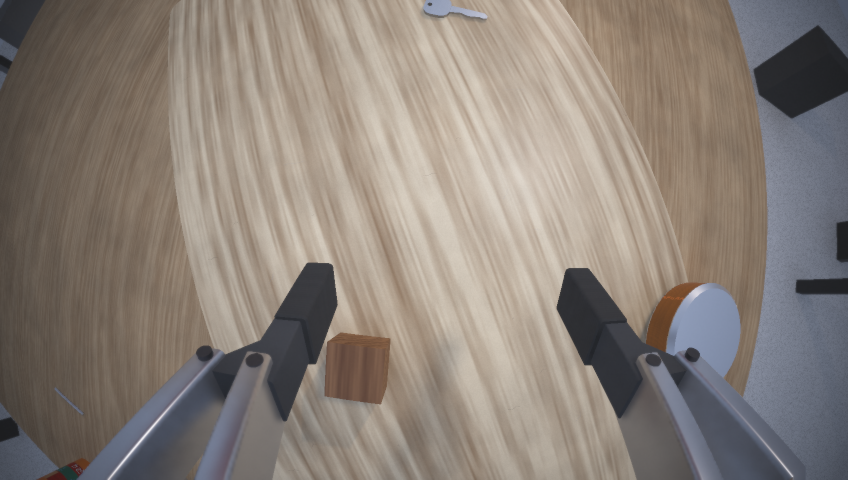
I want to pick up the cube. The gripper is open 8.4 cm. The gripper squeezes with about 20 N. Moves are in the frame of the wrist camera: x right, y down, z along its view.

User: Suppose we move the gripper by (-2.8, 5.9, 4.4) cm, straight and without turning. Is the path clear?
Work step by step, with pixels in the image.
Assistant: Path of the gripper's tip: (450, 289) to (389, 389)
Height above the table: 10.0 cm to 5.1 cm
Nothing is in the way.
Answer: Yes

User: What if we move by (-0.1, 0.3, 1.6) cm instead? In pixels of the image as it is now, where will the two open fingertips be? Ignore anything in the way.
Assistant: (342, 287) and (543, 291)

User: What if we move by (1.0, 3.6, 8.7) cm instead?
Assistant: (387, 325) and (521, 326)

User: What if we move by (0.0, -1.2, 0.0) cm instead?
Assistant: (335, 251) and (560, 256)

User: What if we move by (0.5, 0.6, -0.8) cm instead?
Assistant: (346, 306) and (580, 308)

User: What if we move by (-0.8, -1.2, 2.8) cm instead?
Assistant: (333, 251) and (520, 255)

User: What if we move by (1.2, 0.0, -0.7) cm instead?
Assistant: (363, 288) and (596, 290)

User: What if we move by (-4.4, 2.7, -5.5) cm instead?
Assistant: (150, 396) and (457, 442)

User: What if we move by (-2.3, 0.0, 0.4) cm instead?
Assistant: (283, 282) and (501, 289)
